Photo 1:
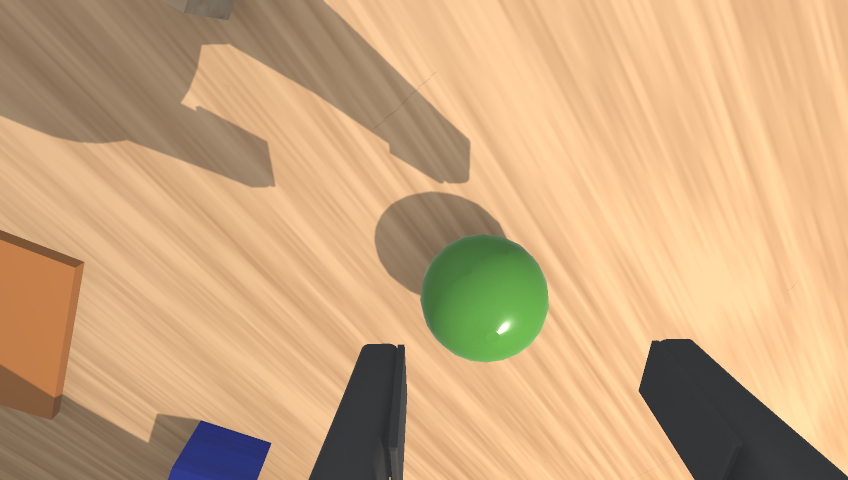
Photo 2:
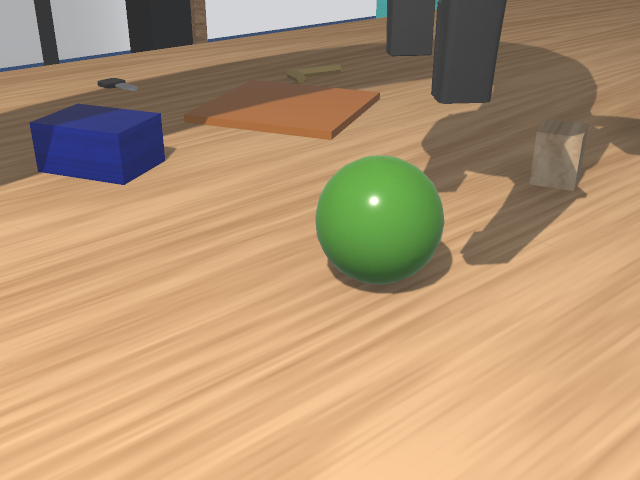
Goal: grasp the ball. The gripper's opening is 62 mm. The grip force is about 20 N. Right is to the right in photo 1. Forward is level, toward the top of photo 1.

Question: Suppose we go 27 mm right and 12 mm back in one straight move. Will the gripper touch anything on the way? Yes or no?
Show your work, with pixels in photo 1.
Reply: Path of the gripper's tip: (524, 367) to (619, 401)
Height above the table: 85 mm to 85 mm
Nothing is in the way.
Answer: No
